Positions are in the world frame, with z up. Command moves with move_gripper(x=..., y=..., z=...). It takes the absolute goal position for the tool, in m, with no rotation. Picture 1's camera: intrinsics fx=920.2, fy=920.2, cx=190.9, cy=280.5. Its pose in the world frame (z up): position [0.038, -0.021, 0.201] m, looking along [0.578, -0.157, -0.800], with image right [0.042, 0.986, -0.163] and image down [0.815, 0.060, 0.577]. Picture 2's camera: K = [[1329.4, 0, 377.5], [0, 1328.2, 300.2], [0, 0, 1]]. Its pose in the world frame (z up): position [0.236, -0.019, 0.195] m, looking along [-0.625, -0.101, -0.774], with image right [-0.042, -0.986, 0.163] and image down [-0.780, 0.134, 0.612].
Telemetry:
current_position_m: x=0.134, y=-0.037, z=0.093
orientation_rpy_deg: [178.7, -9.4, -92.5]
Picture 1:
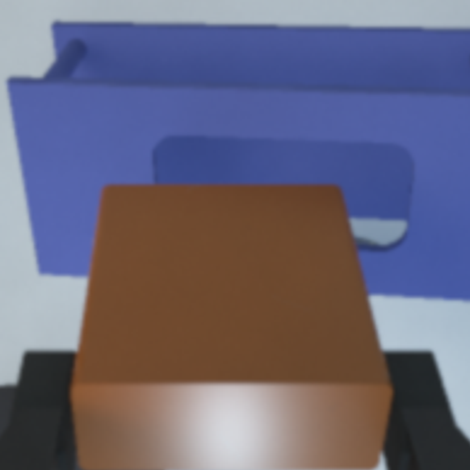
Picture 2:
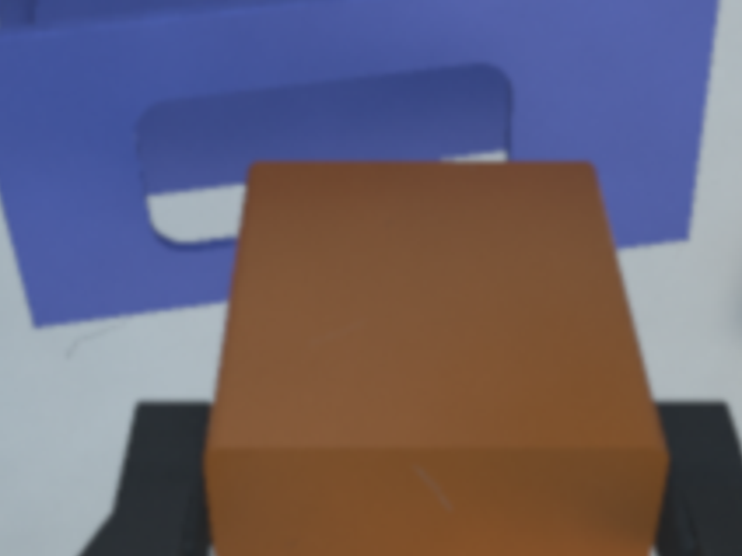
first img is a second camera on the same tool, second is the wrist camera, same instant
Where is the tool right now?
x=0.134, y=-0.037, z=0.093
